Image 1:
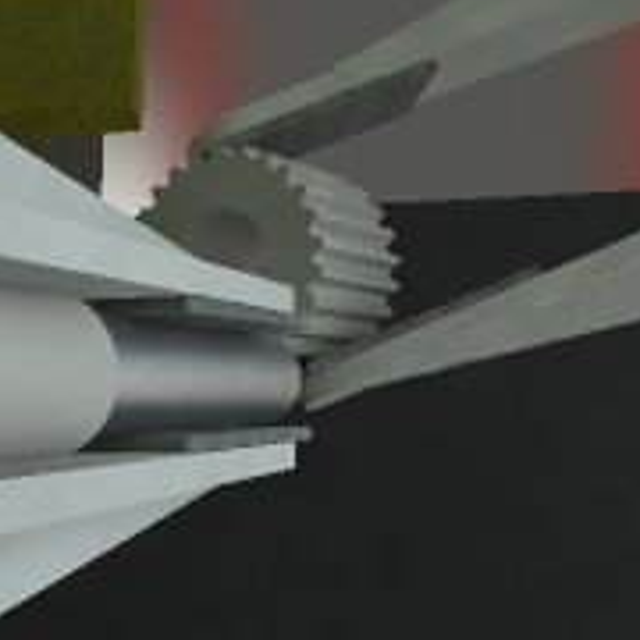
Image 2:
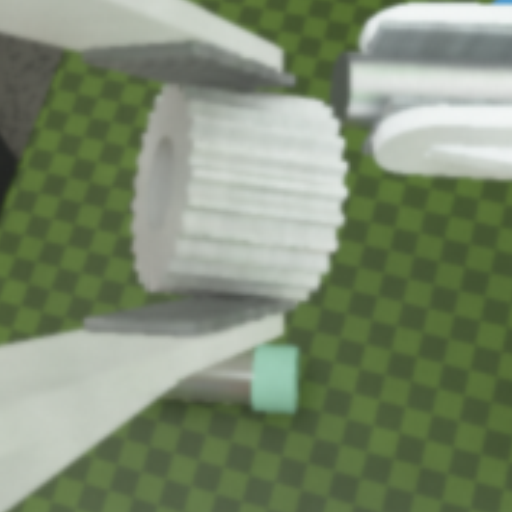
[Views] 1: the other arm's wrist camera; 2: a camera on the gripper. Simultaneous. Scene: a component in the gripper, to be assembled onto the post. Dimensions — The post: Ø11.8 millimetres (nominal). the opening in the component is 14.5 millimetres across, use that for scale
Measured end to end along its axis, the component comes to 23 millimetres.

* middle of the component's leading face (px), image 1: [220, 262]
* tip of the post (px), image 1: [257, 379]
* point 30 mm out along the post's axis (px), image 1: [328, 380]
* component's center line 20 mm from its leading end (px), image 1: [294, 275]
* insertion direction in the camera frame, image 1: [-0.38, -0.01, -0.92]
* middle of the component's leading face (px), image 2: [300, 202]
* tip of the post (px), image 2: [340, 90]
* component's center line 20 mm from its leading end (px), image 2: [177, 186]
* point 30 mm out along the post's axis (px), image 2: [148, 81]
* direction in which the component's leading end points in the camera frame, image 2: [0.95, 0.12, 0.31]
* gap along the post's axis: 6 mm
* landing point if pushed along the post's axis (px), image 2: [337, 203]
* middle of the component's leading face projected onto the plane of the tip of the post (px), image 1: [202, 257]
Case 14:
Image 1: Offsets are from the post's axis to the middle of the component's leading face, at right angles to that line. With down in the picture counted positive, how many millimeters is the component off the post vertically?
-15 mm
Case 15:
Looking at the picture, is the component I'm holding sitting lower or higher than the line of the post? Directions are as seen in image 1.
higher
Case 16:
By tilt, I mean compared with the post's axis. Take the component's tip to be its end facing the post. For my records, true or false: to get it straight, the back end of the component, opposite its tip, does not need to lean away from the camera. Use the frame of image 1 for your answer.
False
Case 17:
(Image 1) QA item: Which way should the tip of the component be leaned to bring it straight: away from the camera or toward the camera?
The tip should be leaned 11° toward the camera.
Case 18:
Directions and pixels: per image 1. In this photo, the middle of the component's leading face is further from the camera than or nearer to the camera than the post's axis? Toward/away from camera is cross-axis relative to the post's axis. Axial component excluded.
further
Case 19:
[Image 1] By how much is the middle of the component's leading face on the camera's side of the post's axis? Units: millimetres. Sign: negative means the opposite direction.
-10
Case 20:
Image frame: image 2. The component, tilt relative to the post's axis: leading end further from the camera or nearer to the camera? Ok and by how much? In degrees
further, 9 deg
